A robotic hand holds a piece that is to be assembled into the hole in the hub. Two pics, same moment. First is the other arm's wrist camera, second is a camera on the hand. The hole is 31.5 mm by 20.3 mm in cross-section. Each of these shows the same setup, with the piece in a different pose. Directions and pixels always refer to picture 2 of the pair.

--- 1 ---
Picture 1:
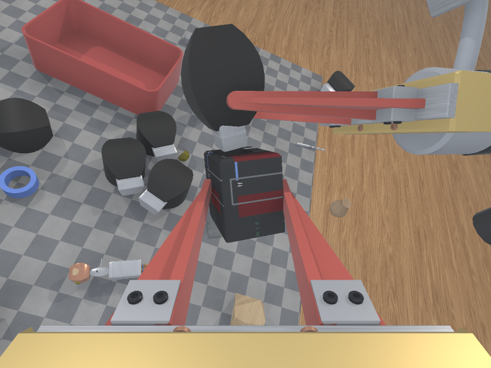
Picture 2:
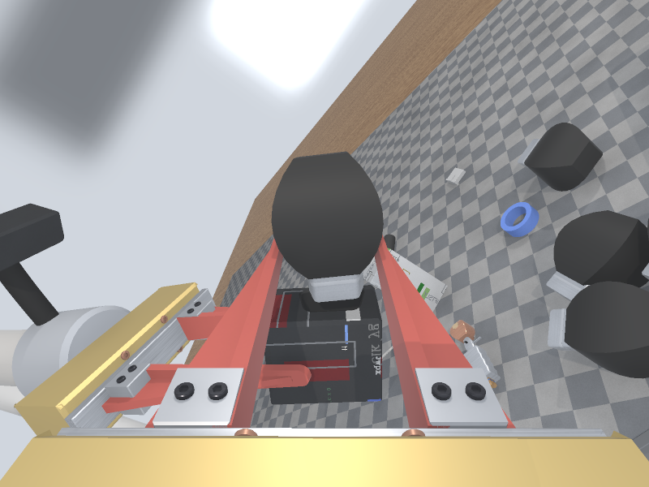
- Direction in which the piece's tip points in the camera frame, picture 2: [0.11, 0.96, 0.25]
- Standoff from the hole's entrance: 0.32 cm

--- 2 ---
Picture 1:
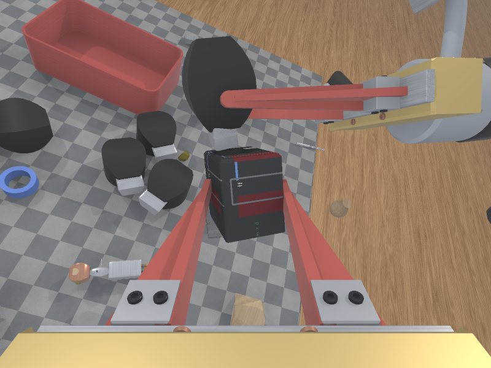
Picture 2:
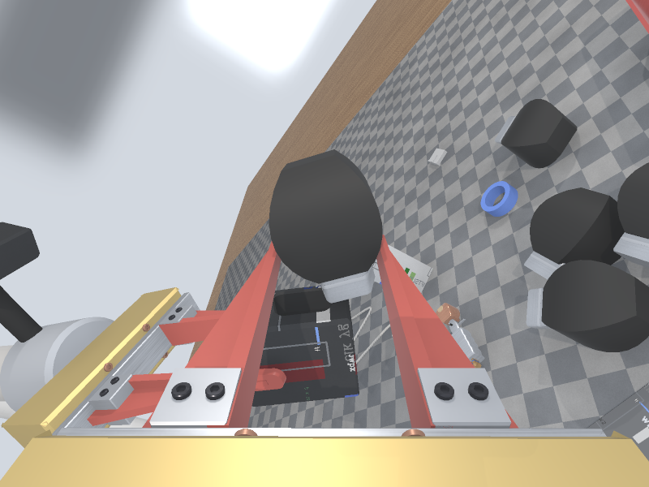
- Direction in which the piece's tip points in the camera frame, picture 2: [0.29, 0.90, 0.33]
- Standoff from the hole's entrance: 0.29 cm

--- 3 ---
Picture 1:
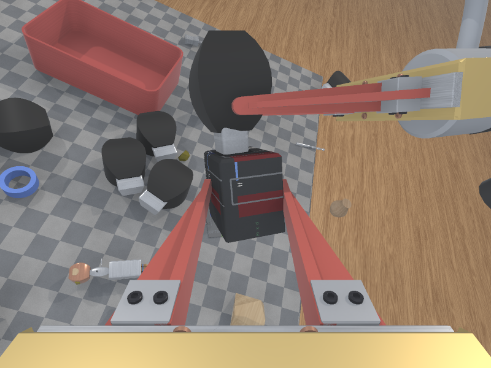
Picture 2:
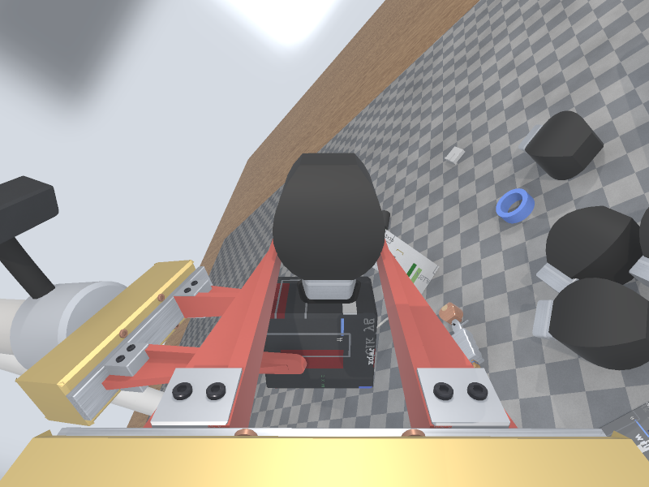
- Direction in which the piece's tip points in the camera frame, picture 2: [0.01, 0.89, 0.45]
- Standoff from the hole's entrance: 0.01 cm

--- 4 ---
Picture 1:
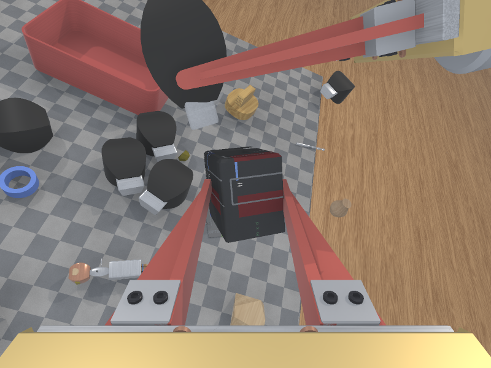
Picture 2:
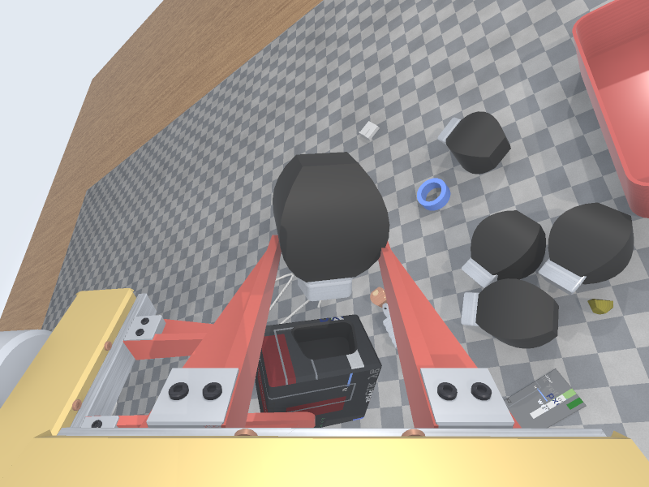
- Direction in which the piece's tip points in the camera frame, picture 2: [0.01, 0.89, 0.45]
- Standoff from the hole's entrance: 1.84 cm

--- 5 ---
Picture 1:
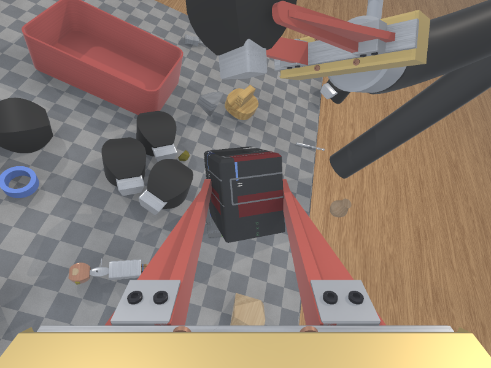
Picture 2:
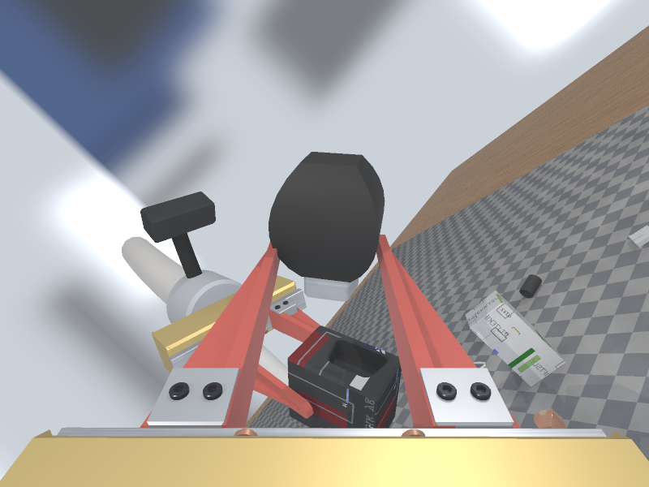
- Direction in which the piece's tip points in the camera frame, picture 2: [-0.02, 0.90, 0.44]
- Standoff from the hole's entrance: 4.30 cm

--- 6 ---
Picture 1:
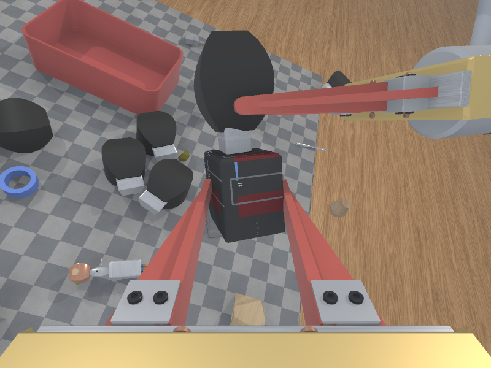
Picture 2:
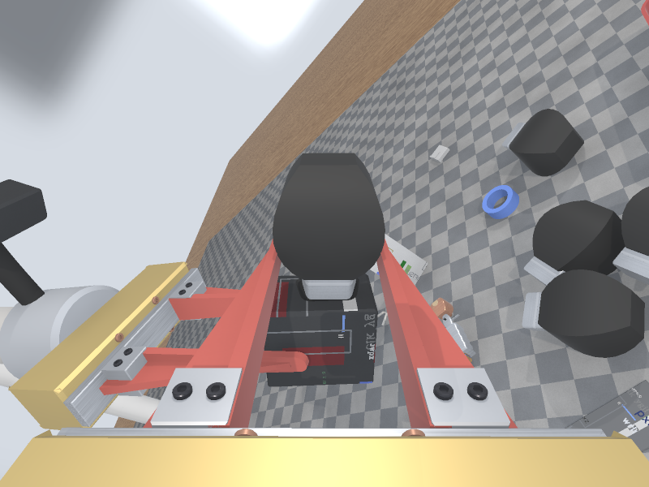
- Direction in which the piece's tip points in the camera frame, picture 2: [0.01, 0.89, 0.45]
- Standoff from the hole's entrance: 0.01 cm
